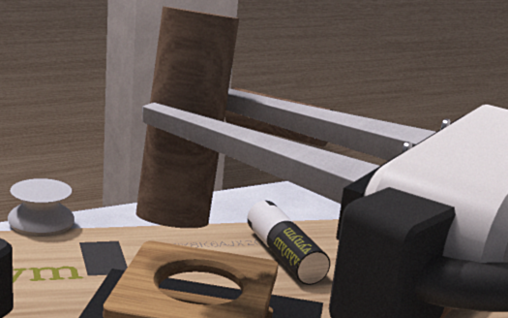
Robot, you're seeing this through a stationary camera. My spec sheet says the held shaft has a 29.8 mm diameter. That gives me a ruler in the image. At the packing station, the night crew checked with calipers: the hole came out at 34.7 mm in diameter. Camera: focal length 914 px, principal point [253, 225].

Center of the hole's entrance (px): [201, 280]
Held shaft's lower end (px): [172, 218]
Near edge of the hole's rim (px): [200, 302]
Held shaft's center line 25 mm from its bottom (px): [180, 157]
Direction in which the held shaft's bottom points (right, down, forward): [-0.16, 0.96, 0.23]

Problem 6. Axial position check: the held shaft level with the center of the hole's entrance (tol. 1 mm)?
No
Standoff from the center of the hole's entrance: 21 mm
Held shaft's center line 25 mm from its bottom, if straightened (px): [175, 160]
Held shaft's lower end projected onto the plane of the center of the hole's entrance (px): [169, 265]

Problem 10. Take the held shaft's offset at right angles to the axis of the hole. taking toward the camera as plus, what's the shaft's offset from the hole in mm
-12 mm

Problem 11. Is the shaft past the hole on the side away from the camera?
Yes

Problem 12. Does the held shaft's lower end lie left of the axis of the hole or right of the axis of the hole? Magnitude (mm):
13 mm left

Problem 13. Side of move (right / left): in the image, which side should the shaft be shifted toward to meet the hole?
Right

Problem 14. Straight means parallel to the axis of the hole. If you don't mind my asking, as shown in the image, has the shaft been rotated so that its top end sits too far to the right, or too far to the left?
Its top end sits 4° too far to the right.

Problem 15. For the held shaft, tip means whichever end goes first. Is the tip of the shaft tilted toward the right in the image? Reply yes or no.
no

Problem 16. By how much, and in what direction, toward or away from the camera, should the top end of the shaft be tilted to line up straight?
11° toward the camera

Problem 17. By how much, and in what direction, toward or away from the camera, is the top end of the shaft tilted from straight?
11° away from the camera
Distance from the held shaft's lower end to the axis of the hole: 18 mm
